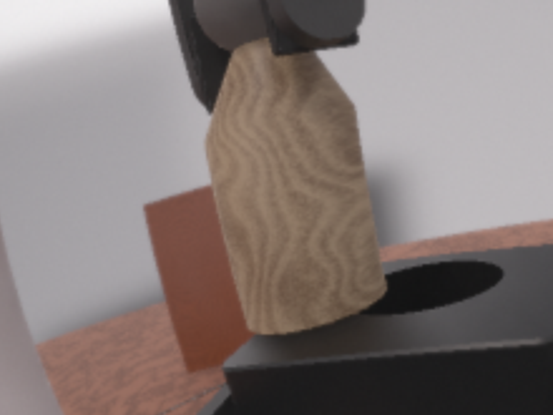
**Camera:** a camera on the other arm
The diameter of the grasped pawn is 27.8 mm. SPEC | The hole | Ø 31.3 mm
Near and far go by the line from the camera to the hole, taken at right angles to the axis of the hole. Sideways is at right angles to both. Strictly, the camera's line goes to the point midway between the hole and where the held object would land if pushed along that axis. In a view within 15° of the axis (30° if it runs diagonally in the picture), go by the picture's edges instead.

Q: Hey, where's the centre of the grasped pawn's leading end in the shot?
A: (316, 306)

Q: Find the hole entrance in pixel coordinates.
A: (423, 284)

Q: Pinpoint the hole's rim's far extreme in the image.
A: (413, 266)

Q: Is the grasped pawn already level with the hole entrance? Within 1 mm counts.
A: Yes

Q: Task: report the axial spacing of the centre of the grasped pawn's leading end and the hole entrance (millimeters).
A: 0.7

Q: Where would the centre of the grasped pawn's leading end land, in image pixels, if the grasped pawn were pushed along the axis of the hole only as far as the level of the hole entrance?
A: (317, 309)

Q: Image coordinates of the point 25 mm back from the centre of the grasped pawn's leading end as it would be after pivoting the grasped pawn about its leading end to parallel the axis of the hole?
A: (288, 177)

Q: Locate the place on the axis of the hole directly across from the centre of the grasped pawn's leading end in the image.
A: (423, 281)

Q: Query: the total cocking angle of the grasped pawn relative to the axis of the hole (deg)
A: 0
